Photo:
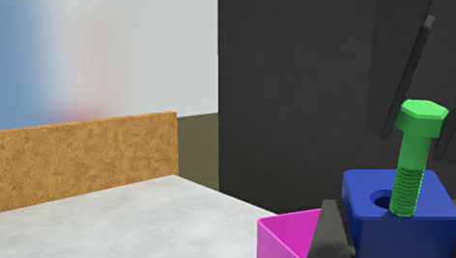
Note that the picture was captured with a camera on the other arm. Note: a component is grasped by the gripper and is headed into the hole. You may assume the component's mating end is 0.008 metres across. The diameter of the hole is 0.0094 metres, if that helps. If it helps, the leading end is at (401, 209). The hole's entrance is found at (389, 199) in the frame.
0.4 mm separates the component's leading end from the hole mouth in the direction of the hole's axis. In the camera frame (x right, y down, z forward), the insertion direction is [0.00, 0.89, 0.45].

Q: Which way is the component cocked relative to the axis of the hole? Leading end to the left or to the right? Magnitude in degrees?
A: left, 4°
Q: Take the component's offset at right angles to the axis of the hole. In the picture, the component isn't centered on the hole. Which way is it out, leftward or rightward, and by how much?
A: Rightward, 4.1 mm
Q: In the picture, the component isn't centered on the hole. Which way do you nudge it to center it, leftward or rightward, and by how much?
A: Leftward, 4.1 mm
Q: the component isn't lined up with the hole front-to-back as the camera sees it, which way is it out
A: forward, toward the camera
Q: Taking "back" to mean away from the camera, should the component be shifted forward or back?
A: back
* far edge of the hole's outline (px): (390, 192)
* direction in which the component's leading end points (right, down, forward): [-0.06, 0.88, 0.47]
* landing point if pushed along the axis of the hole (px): (401, 211)
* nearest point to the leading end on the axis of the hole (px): (389, 198)
